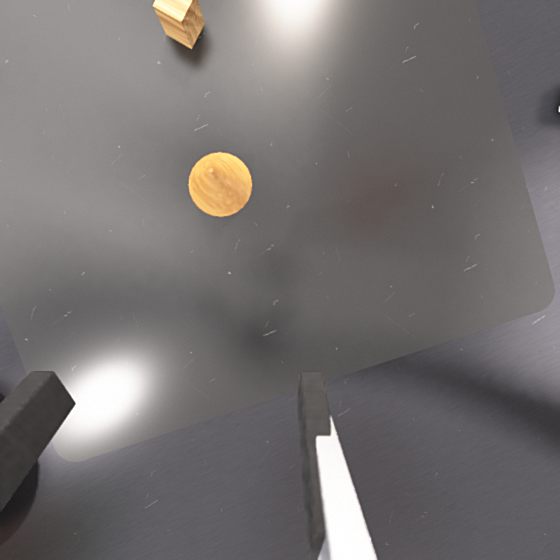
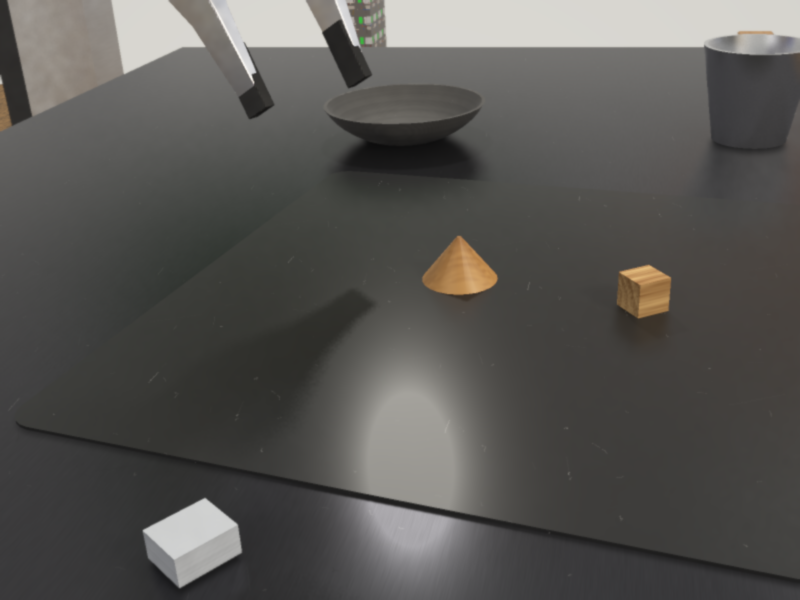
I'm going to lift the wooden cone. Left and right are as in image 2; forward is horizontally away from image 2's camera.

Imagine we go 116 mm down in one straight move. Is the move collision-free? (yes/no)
no
